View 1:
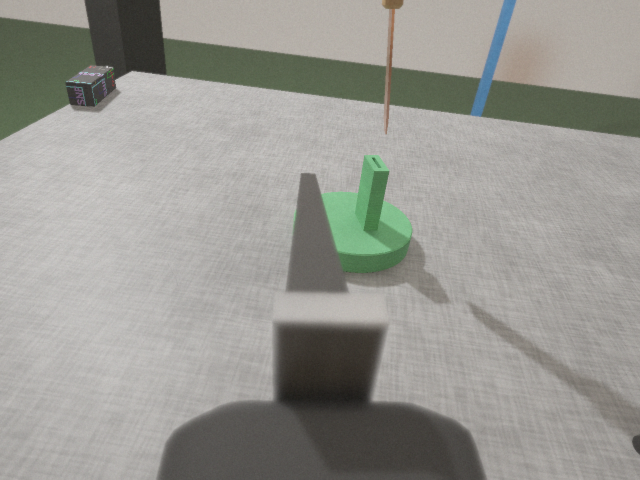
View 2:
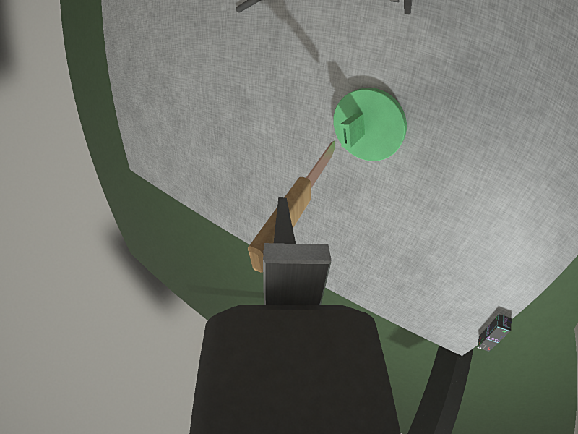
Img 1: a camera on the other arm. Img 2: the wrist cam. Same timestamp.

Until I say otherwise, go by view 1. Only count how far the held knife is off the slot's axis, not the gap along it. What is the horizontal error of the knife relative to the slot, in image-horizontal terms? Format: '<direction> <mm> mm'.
right 1.9 mm
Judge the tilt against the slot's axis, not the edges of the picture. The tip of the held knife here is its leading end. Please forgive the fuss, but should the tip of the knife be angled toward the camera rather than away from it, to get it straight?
No
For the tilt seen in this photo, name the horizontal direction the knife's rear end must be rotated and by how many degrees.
Right, 7.4°
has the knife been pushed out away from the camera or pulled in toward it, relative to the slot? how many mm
pushed out away from the camera, 3.7 mm
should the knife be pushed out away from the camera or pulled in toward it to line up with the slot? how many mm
pulled in toward the camera, 3.7 mm
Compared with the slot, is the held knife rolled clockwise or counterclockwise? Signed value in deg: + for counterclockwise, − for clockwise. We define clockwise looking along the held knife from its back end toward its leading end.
-12.5
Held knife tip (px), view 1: (385, 132)
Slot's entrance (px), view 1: (376, 162)
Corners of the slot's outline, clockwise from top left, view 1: (371, 157), (374, 157), (381, 168), (378, 168)
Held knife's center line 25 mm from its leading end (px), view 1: (387, 88)
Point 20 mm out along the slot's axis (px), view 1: (382, 131)
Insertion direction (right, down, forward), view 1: [-0.09, 0.81, 0.57]
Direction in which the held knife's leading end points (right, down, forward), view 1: [0.02, 0.88, 0.48]
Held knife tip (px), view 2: (334, 145)
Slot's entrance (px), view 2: (345, 136)
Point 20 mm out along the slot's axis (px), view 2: (336, 143)
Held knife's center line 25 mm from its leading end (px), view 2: (324, 159)
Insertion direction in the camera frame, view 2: [0.54, -0.54, 0.65]
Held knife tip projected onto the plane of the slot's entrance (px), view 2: (342, 138)
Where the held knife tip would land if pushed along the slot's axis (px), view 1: (380, 160)
